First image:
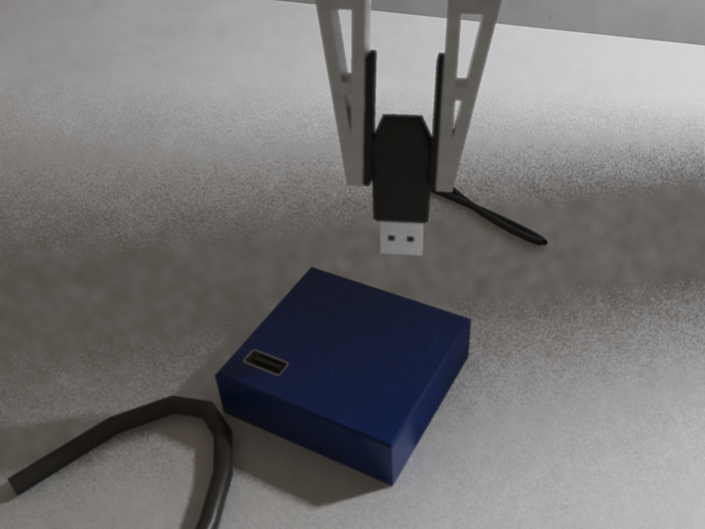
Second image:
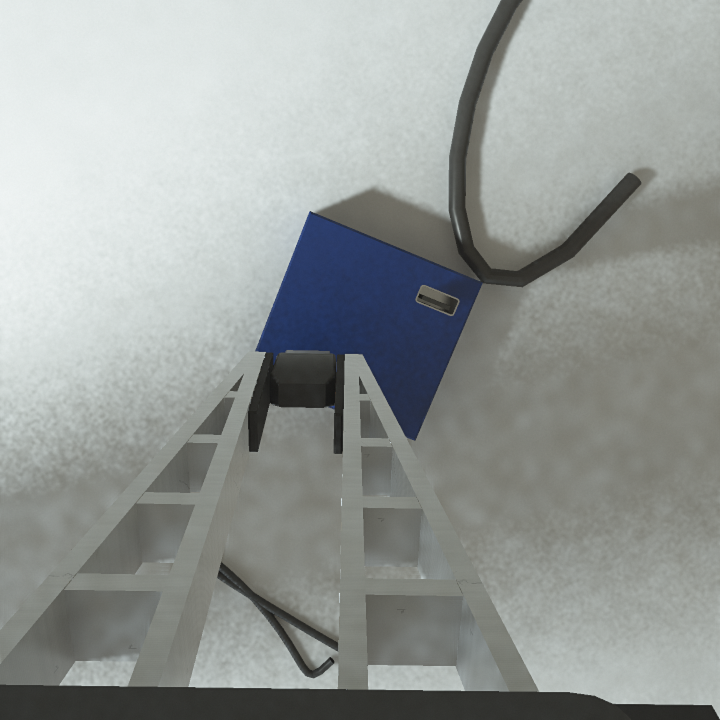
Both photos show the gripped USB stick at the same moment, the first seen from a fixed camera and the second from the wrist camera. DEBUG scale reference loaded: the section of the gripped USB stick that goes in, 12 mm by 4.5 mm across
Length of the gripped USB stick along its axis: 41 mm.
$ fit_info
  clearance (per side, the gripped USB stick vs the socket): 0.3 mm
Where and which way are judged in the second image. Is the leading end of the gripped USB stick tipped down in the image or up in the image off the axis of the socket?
Up
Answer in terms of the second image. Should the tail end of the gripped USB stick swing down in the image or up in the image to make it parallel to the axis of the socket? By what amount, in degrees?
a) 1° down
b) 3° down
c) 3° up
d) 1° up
c
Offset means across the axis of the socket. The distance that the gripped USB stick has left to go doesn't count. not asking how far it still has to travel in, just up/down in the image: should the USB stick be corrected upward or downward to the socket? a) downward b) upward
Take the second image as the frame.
b
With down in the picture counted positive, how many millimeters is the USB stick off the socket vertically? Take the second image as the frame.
13.3 mm
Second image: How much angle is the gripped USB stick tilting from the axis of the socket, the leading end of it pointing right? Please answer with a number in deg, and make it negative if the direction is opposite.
0
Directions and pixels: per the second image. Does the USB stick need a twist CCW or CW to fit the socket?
It needs a 21° twist CW.
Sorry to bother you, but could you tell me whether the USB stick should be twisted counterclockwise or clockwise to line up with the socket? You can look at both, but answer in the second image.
Clockwise
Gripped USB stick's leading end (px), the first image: [401, 250]
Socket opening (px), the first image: [265, 362]
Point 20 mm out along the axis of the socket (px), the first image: [257, 314]
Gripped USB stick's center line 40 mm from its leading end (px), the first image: [401, 121]
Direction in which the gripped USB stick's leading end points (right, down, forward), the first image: [0.04, 0.80, 0.60]
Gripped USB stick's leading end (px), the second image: [307, 358]
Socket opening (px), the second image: [437, 300]
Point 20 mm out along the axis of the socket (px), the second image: [447, 305]
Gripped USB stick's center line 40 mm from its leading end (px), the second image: [302, 394]
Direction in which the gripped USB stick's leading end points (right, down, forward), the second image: [-0.04, -0.20, 0.98]
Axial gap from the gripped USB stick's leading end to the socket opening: 35.1 mm
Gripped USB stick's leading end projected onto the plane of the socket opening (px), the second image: [310, 342]
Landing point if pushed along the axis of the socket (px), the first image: [402, 338]
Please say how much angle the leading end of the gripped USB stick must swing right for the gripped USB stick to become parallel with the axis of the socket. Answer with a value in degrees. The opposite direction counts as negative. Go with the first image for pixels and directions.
+1
